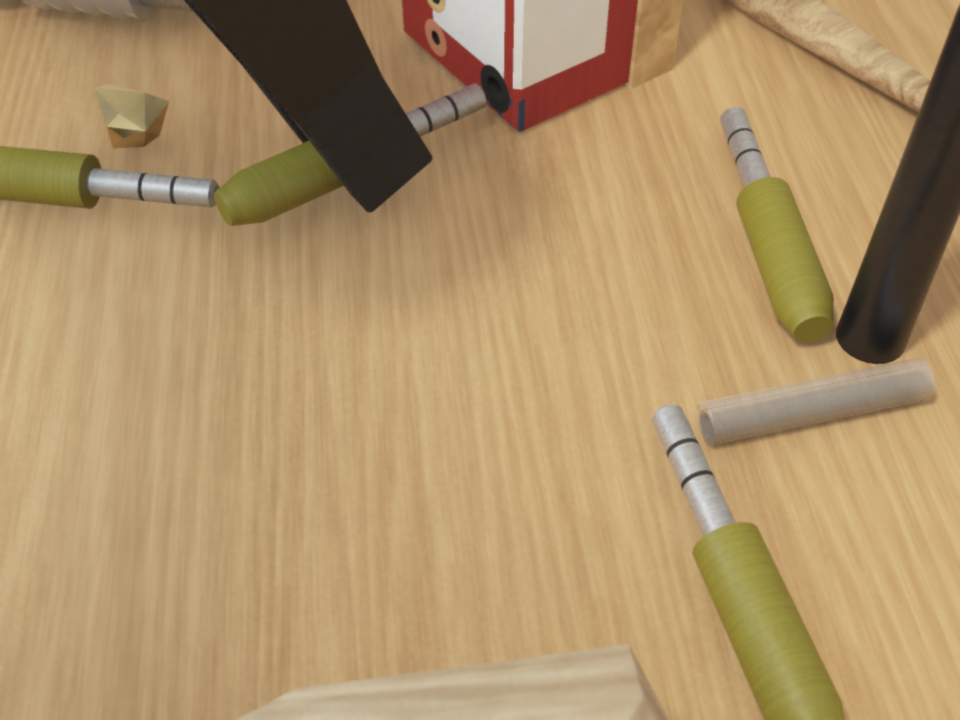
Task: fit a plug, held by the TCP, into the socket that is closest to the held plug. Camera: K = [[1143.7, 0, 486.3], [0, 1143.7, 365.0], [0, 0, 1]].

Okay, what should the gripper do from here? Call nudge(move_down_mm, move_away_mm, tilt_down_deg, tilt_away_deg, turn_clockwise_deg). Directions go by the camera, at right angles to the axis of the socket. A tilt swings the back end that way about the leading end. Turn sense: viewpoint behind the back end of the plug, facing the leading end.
nudge(0.0, 0.0, 0, 0, 0)
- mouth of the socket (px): (494, 88)
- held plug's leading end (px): (481, 94)
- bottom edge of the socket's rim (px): (500, 101)
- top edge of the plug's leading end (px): (478, 86)
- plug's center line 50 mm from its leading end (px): (302, 174)
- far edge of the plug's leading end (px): (477, 96)
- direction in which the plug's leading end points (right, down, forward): [0.81, -0.45, 0.37]
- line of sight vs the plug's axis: 63°
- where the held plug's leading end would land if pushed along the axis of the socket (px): (494, 88)
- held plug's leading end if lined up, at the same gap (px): (481, 94)
